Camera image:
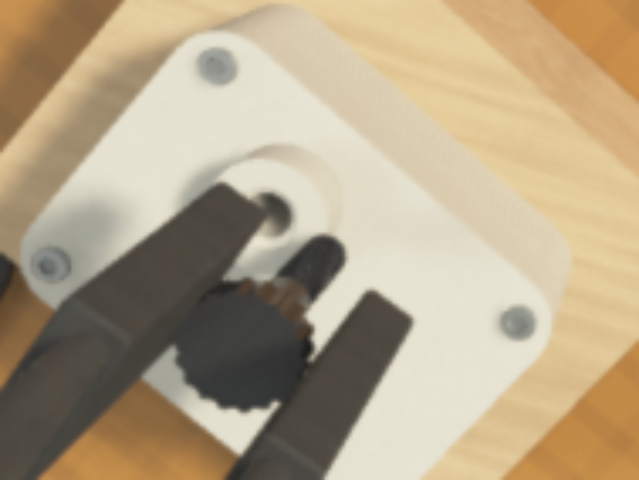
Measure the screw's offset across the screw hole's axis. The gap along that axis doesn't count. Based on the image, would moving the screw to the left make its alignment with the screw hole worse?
No

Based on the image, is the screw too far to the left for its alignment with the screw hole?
No

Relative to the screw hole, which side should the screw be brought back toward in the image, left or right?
Left

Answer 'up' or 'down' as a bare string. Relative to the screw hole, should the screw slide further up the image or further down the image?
up
